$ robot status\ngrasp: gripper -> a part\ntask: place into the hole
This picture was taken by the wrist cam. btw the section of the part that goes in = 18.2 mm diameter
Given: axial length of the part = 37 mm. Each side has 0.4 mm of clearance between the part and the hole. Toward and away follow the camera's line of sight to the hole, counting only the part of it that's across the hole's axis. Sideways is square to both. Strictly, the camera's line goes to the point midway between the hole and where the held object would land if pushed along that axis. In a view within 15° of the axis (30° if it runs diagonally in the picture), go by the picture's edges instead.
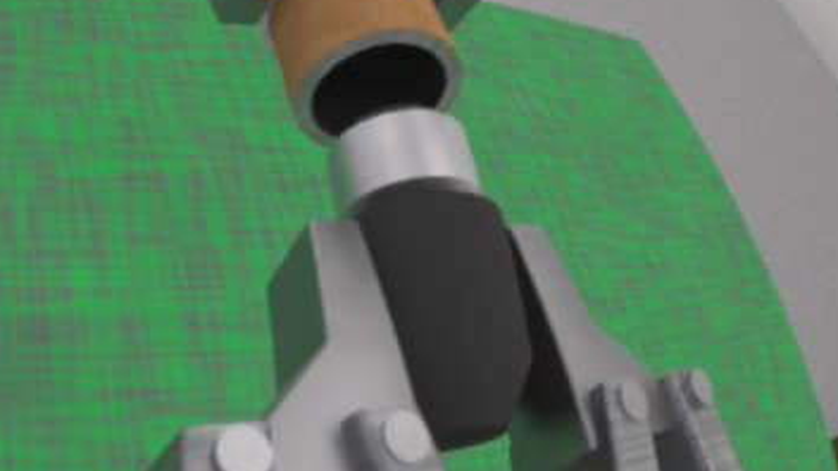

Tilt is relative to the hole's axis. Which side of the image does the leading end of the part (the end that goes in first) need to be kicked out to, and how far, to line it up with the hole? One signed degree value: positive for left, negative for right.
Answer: 4°
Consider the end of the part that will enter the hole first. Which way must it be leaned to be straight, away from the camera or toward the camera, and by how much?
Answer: Away from the camera, 3°
